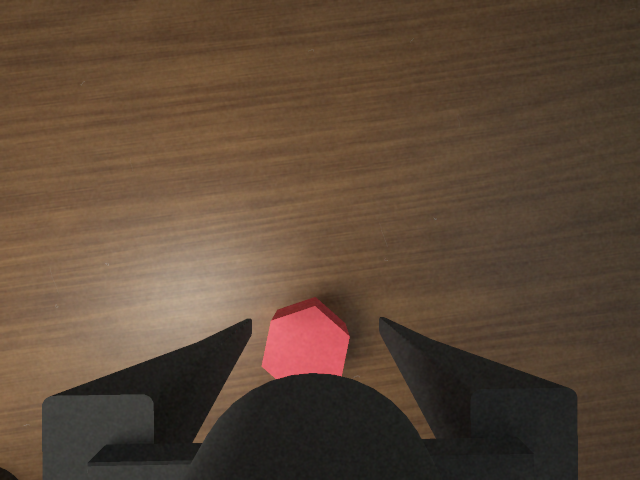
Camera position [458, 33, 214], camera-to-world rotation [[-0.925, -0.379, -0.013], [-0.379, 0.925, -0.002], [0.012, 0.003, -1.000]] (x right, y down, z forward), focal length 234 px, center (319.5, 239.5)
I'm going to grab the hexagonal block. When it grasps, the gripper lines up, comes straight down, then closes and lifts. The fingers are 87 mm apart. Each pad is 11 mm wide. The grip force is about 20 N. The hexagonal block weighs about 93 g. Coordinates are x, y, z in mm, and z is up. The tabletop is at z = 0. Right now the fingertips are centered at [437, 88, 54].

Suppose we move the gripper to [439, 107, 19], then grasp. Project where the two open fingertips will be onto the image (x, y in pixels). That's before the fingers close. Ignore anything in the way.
[253, 330] and [357, 329]

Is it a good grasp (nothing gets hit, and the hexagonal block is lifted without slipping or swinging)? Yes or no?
Yes
